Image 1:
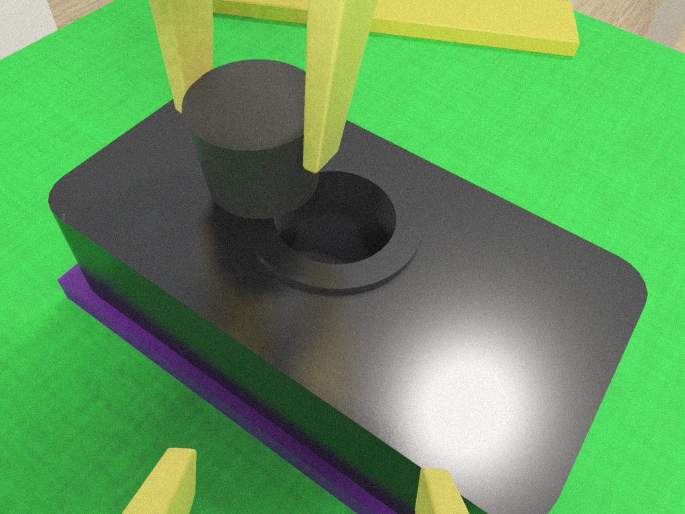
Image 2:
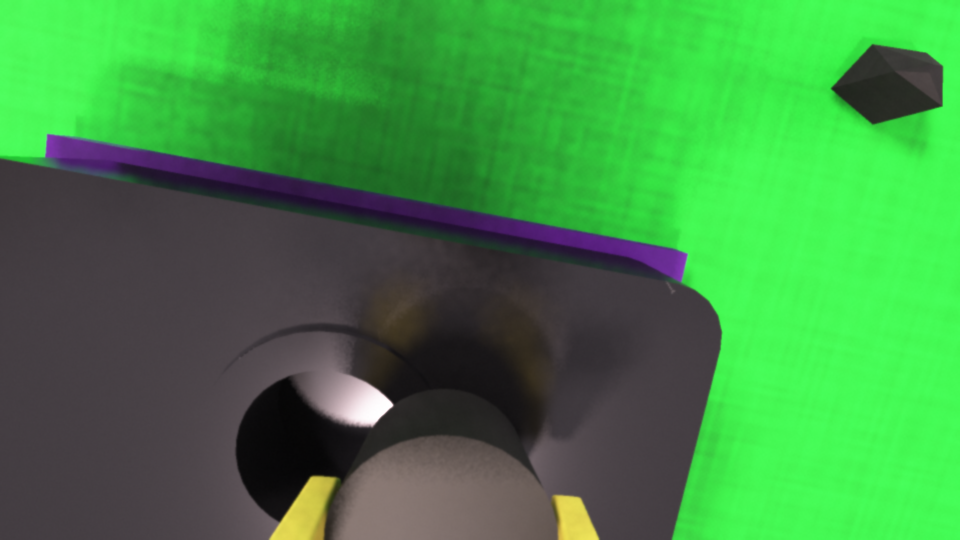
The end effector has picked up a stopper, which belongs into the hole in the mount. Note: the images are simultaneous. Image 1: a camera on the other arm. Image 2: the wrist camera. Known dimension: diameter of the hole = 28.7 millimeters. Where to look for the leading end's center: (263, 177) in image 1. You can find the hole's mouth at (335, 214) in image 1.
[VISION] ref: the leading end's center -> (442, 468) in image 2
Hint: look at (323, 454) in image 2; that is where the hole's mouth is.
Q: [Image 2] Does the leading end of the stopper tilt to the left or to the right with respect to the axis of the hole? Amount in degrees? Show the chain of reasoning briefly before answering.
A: Leading end at (442, 468)
10 mm back along its center line: (442, 498)
If it were straight, that would be at (439, 500)
The difference has a component of 2.3 px to the right
At about 6.86 px/mm, that's 2.3 / 6.86 = 0.3 mm
Its back end leans asin(0.3 / 10) = 2° that way, so its leading end points to the left
Final answer: Left, 2 degrees
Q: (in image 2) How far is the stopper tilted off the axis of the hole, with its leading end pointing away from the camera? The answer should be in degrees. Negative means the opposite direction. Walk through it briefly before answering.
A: If it were straight, the stopper would be seen about 27° from end-on
It's seen about 25° from end-on
Its back end leans 27 - 25 = 2° nearer to the camera, so its leading end points further from the camera
Final answer: +2
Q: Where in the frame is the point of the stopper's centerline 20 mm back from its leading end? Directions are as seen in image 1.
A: (254, 110)
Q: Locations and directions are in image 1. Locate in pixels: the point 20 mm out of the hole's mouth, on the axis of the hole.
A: (339, 151)
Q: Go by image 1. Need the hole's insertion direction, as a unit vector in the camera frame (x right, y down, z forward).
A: [-0.05, 0.60, 0.80]
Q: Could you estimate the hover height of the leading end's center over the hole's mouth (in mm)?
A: 2.1 mm
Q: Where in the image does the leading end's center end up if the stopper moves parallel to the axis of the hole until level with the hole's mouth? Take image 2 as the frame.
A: (443, 461)
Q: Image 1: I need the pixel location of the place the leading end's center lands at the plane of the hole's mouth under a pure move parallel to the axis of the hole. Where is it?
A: (263, 183)
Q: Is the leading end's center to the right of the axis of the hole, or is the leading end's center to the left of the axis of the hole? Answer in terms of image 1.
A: Left
